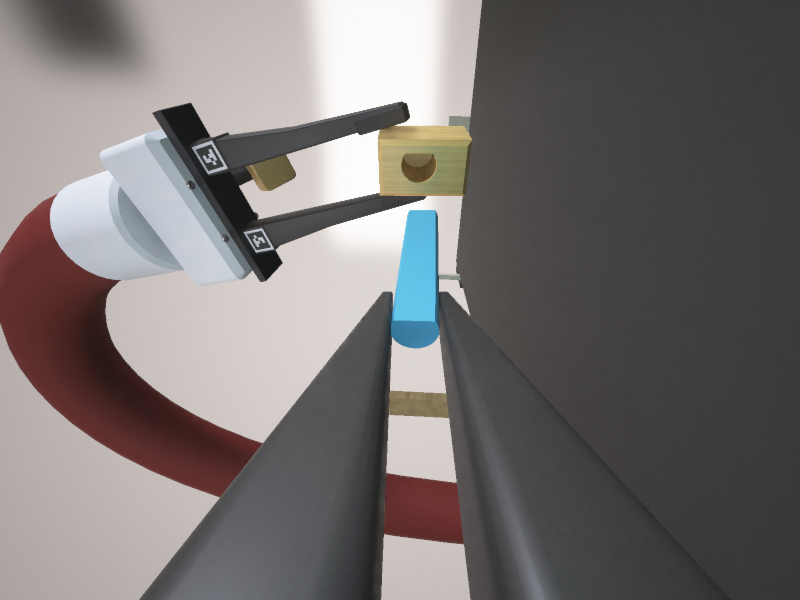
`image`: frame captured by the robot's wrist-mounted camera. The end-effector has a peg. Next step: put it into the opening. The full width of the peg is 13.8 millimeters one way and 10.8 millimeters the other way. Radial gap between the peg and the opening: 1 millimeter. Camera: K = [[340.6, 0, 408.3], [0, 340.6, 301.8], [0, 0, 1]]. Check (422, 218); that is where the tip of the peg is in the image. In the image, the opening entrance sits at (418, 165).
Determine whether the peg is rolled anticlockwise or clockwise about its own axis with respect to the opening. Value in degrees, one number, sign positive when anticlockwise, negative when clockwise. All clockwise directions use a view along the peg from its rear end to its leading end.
2

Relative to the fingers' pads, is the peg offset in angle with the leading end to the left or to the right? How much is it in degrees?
4 degrees right

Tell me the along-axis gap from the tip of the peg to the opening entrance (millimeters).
21.0

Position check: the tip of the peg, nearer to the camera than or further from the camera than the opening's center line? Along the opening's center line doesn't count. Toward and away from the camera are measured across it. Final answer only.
further

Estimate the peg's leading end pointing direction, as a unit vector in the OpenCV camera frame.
[0.06, -0.63, 0.77]

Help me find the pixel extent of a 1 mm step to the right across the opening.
2.2

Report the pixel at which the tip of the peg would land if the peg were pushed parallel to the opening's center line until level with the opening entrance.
(420, 199)

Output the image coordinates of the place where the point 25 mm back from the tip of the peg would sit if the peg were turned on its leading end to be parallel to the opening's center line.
(425, 247)

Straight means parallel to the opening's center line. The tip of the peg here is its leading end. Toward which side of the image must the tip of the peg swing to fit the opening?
Left

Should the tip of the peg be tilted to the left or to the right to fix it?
The tip should be tilted to the left.

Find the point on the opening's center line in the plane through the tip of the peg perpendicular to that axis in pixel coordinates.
(420, 181)

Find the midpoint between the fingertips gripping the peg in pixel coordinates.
(415, 301)
